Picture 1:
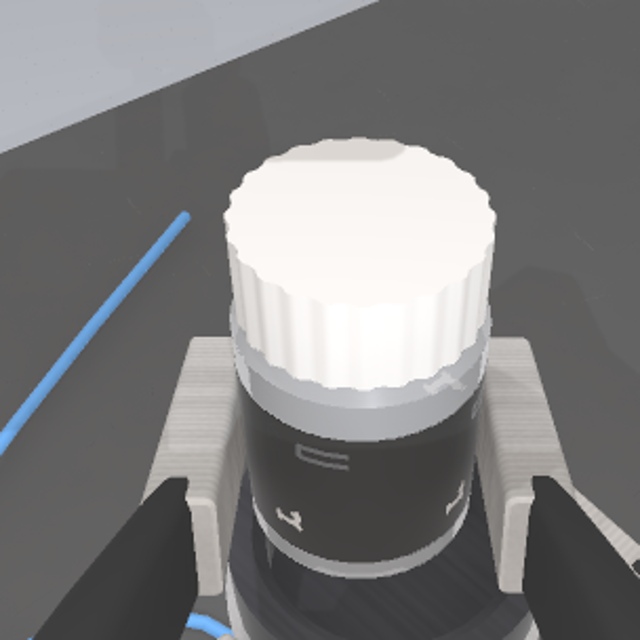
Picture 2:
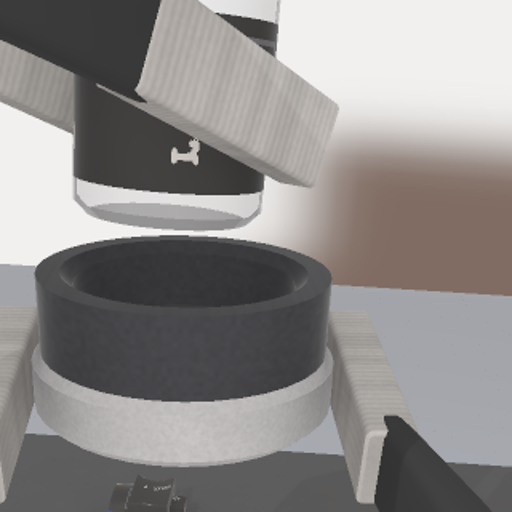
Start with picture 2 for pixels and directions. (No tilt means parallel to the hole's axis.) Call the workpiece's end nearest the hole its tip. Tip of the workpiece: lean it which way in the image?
Right
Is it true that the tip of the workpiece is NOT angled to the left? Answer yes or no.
no
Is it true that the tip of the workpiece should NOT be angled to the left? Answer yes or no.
yes
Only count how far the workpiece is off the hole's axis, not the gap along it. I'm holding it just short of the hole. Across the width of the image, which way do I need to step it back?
To the right.
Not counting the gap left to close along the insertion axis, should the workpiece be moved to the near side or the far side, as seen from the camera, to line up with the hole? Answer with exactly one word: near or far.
near
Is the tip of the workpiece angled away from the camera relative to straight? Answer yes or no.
no
